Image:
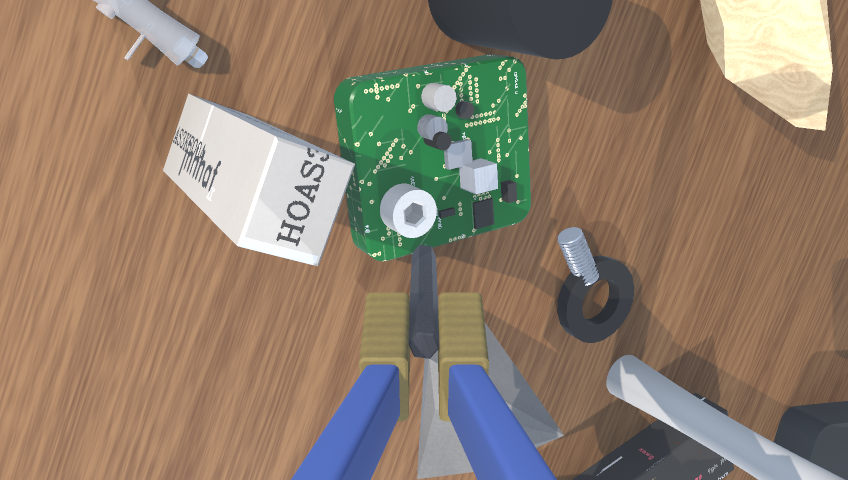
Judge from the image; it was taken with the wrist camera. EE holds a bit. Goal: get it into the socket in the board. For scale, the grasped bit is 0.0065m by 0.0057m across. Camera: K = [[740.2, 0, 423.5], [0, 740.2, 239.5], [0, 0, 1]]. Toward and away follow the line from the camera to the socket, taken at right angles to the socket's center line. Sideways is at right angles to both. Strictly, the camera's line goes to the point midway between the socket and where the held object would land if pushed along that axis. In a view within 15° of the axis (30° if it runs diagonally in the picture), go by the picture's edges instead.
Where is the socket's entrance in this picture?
(415, 214)
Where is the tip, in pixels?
(423, 254)
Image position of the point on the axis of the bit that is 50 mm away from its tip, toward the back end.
(423, 339)
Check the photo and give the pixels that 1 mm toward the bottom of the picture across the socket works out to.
3.3
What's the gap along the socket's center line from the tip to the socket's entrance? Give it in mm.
23.1 mm
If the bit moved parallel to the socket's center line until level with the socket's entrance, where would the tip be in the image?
(386, 232)
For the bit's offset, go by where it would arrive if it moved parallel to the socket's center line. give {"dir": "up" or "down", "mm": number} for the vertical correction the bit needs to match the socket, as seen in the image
{"dir": "up", "mm": 8.9}
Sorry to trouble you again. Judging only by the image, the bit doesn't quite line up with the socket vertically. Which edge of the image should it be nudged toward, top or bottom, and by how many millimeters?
Top, 8.9 mm
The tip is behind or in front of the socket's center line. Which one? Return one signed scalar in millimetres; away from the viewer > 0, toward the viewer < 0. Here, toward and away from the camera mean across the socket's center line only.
-5.8
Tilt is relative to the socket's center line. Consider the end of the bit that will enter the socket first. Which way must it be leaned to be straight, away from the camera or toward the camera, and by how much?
Toward the camera, 24°
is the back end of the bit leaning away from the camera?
no
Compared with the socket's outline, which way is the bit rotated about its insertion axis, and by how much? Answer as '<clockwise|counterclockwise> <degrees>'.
counterclockwise 17
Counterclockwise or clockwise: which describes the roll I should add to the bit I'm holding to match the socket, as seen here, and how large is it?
Clockwise, 17°.
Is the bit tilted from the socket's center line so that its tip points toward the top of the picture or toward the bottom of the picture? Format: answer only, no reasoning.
Up
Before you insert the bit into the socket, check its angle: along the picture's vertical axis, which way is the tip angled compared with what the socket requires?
Up
